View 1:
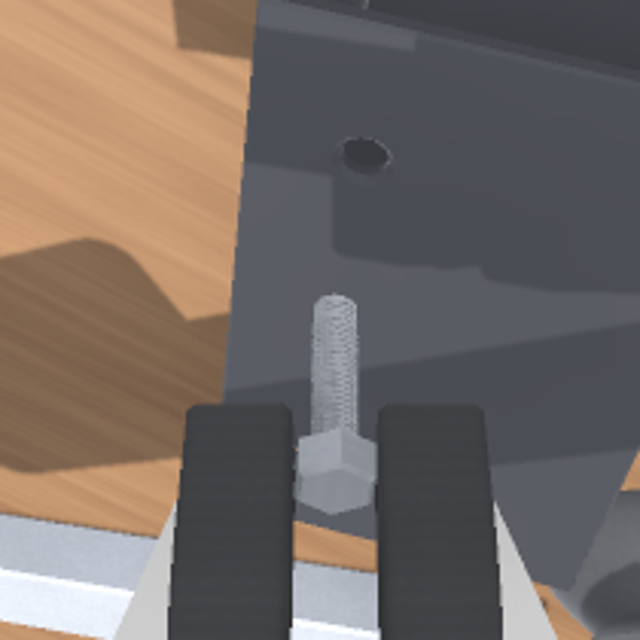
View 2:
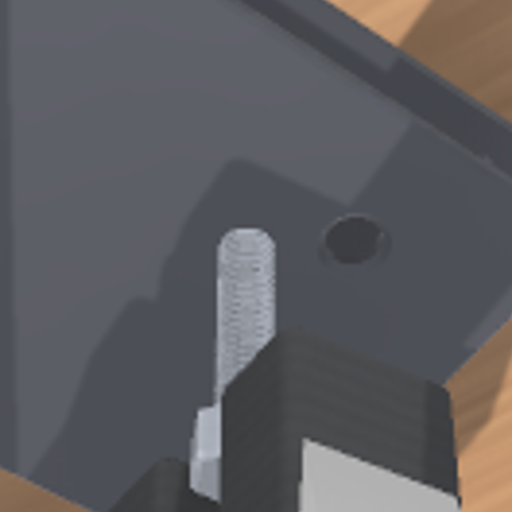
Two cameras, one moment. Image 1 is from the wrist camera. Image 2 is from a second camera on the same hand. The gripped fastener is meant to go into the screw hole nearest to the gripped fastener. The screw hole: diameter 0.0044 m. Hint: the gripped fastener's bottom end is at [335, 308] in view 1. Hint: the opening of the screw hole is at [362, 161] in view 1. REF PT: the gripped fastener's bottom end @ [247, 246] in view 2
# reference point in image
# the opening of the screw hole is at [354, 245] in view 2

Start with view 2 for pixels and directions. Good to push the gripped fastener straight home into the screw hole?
Not yet. Tilt the gripped fastener's back end 7.3 degrees right and 10.1 degrees to the near side, pivoting on its leading end. Shift the gripped fastener 7.7 mm right and 7.7 mm to the far side. Then slide it straight in.
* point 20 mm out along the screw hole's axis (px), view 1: [311, 329]
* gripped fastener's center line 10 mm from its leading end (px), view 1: [335, 395]
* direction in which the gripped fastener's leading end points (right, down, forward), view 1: [0.00, -0.67, 0.74]
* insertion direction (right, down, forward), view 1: [0.22, -0.67, 0.71]
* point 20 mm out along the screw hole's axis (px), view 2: [397, 420]
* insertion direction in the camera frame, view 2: [-0.10, -0.51, 0.85]
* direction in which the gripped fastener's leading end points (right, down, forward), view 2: [0.00, -0.67, 0.74]
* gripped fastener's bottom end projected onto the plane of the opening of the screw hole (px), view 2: [237, 183]
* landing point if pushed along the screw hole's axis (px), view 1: [353, 245]
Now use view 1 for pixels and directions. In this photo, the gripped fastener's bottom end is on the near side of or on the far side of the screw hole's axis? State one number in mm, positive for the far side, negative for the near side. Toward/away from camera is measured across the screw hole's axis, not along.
+10.8
